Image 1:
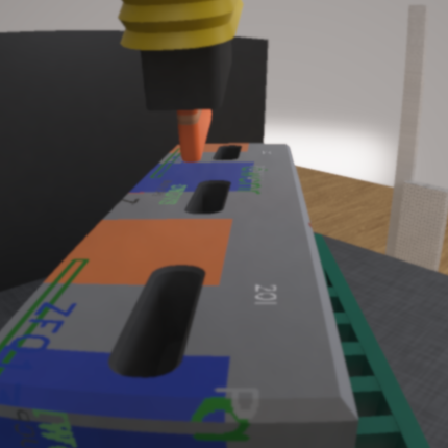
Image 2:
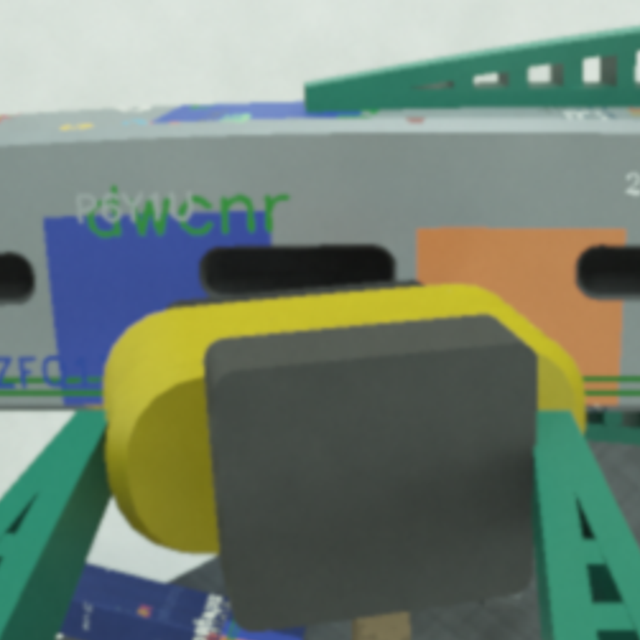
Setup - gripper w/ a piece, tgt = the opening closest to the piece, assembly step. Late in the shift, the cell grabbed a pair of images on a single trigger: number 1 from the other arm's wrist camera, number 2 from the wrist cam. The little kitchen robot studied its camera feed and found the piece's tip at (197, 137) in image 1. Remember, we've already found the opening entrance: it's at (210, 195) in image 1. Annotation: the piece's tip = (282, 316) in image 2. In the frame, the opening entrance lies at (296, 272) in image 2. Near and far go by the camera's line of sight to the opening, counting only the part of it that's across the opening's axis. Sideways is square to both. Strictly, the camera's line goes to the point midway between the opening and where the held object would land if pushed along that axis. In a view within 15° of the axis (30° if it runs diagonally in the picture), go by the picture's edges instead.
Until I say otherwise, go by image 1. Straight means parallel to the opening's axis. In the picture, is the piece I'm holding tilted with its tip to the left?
No
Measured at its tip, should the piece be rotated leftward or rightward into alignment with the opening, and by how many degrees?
Leftward, 2°
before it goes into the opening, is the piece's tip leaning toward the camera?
no
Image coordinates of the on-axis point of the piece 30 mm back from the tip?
(190, 16)
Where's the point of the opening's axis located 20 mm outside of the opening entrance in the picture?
(207, 115)
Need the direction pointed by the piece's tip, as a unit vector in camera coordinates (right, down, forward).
[0.00, 0.80, 0.61]
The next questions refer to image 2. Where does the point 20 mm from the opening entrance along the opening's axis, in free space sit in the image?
(278, 310)
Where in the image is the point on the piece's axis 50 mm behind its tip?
(356, 444)
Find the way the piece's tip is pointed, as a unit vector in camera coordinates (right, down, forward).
[-0.27, -0.35, 0.90]
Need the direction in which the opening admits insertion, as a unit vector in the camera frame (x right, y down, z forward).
[0.02, -0.37, 0.93]
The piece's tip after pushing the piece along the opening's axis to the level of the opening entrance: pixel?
(295, 288)
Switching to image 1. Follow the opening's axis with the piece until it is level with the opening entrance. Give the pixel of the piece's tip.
(200, 194)
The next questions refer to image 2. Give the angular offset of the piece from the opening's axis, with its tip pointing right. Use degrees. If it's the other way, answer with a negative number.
-15
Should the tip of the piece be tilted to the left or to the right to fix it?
The tip should be tilted to the right.
